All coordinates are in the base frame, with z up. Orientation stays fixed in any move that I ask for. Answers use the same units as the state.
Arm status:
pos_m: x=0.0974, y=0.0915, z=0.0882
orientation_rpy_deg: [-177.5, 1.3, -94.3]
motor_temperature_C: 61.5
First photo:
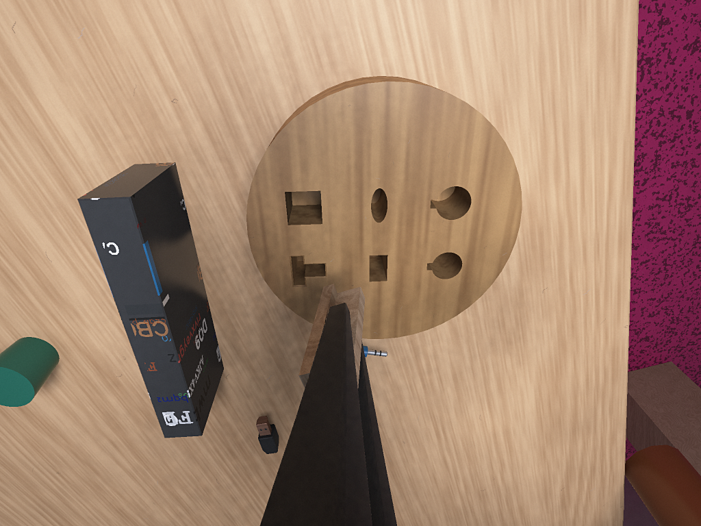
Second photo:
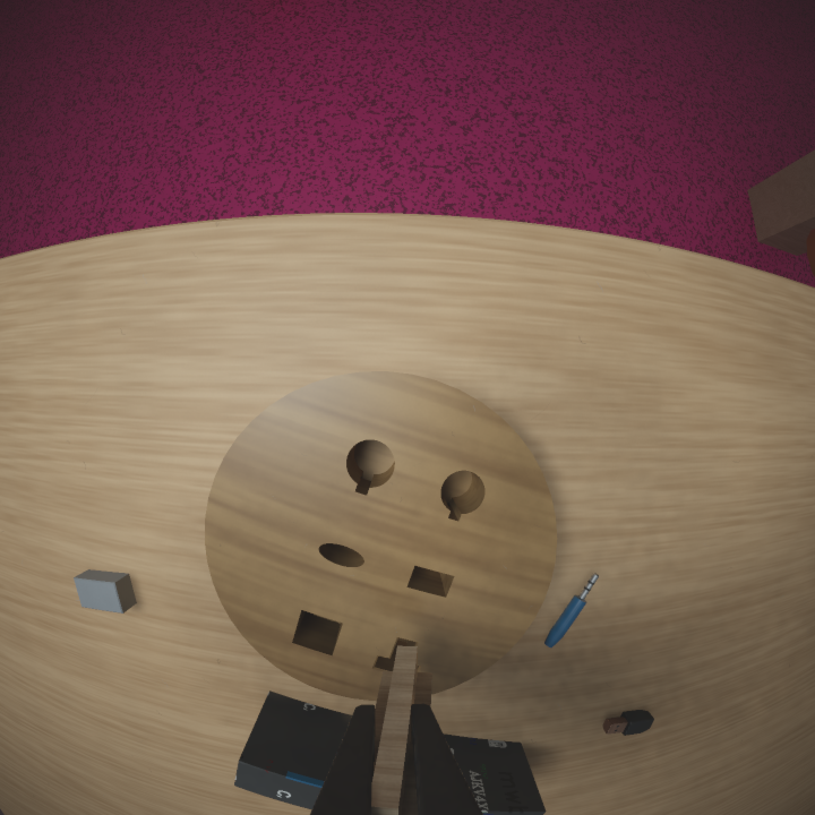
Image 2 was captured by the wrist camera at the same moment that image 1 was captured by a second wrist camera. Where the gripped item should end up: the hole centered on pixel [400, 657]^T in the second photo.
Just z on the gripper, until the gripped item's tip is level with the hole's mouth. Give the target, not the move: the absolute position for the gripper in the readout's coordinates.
x=0.0974, y=0.0915, z=0.0568
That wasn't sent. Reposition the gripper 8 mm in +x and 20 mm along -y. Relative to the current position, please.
x=0.0080, y=-0.0200, z=0.0000
